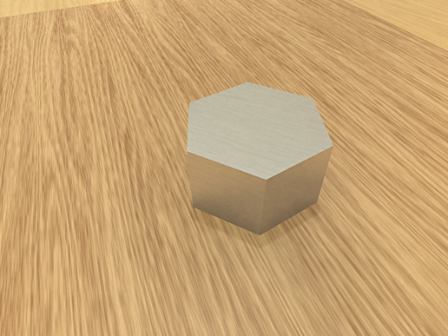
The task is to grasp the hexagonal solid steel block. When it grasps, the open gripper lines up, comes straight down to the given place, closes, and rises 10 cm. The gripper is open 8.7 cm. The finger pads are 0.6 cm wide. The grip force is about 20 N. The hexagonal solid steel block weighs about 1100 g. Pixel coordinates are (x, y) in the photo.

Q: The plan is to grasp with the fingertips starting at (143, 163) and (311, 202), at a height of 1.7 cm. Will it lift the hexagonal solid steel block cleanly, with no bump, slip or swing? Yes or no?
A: No
